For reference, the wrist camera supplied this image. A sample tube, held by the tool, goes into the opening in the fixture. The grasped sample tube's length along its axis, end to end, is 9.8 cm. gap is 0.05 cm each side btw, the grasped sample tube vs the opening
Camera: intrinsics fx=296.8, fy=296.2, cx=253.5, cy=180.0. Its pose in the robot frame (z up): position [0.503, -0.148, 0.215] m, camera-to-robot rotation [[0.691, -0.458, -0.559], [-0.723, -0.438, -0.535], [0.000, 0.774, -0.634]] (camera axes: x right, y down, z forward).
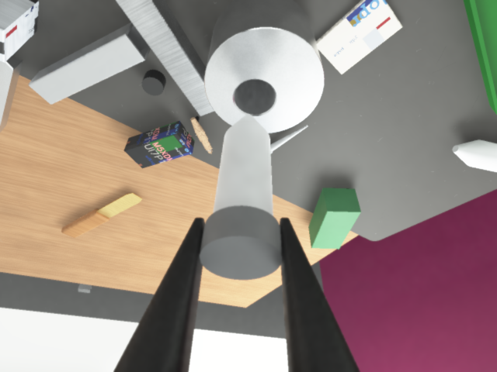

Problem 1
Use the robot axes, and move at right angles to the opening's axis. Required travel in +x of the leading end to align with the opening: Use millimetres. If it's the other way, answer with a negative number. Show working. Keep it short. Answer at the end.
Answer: Move right ≈ 4.0 mm, along [0.68, -0.73, 0.00]
Move away from the camera ≈ -3.2 mm, along [-0.73, -0.68, 0.00]
x: 4.0 × 0.68 + -3.2 × -0.73 = 5.1 mm
Answer: +5.1
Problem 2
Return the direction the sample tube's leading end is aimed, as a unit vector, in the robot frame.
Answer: [-0.07, -0.09, -0.99]
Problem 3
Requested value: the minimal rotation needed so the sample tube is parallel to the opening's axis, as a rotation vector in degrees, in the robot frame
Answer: [5, -4, 0]
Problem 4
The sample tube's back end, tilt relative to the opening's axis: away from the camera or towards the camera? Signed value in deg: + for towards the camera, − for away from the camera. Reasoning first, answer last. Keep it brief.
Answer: If it were straight, the sample tube would be seen about 39° from end-on
It's seen about 32° from end-on
Its back end leans 39 - 32 = 7° towards the camera, so its leading end points away from the camera
Answer: +7
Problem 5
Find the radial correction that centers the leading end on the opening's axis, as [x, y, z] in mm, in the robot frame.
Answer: [5.1, -0.7, 0.0]
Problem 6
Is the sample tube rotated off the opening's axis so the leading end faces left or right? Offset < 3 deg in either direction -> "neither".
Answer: neither
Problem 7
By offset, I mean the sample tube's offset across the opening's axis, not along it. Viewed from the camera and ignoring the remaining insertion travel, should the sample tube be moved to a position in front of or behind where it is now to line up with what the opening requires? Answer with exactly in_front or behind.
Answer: in_front
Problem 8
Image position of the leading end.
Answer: (248, 118)
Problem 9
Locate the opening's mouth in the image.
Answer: (254, 98)
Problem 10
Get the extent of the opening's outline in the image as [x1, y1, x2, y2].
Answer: [233, 80, 275, 115]
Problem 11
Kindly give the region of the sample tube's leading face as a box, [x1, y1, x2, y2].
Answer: [243, 114, 253, 123]
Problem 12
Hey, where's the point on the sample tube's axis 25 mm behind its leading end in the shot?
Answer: (246, 143)
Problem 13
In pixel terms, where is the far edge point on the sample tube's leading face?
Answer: (248, 123)
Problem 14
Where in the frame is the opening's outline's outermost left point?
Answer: (233, 98)
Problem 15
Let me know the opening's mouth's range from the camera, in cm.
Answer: 19.8 cm
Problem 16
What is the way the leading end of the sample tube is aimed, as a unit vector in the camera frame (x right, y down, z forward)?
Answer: [0.01, -0.69, 0.72]
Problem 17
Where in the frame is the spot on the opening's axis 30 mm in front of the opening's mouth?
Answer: (254, 129)
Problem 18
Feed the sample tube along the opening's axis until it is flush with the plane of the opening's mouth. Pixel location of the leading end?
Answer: (248, 102)
